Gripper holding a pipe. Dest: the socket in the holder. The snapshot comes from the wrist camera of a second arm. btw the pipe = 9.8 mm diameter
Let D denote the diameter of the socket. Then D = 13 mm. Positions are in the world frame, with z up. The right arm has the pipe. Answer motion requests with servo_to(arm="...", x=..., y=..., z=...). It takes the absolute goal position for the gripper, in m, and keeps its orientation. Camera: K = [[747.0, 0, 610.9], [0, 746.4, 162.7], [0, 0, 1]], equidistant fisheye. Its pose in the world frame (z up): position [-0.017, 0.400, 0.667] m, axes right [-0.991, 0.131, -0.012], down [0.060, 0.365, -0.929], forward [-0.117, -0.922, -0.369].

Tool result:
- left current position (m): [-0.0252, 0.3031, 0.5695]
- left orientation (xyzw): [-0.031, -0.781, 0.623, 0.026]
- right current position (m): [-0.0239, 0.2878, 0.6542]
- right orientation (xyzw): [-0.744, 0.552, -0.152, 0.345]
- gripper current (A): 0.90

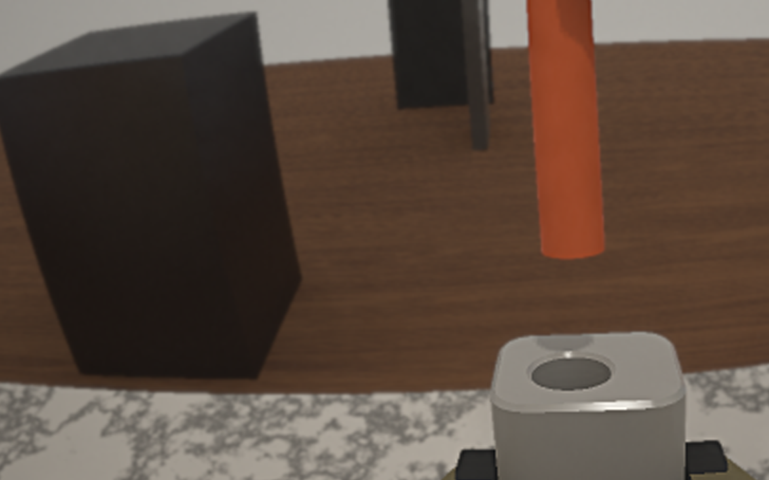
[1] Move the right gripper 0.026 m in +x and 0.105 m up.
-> servo_to(arm="right", x=0.0021, y=0.2878, z=0.7592)
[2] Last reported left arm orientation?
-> [-0.031, -0.781, 0.623, 0.026]
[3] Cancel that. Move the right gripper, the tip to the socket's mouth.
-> servo_to(arm="right", x=-0.0224, y=0.2927, z=0.6347)
